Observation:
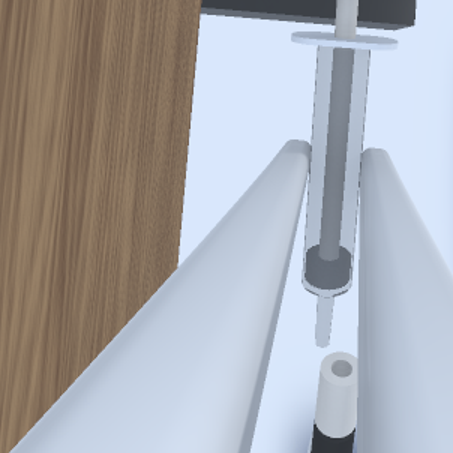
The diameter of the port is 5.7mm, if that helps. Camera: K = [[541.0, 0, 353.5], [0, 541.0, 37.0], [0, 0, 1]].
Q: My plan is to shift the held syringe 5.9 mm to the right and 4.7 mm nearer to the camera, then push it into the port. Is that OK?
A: Not yet. Tilt the held syringe's tail end 2 degrees to the right and 4 degrees nearer to the camera, pivoting on its leading end. Then make that move, and guide it straight in.
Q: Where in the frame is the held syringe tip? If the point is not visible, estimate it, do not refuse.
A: (322, 342)
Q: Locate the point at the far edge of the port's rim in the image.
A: (342, 359)
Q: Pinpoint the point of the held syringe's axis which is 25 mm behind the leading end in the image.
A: (328, 256)
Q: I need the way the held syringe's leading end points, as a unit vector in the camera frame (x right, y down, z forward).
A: [-0.08, 0.99, 0.13]
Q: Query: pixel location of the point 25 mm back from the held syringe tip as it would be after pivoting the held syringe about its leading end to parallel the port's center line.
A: (331, 259)
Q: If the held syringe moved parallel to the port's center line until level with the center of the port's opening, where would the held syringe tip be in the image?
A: (321, 351)
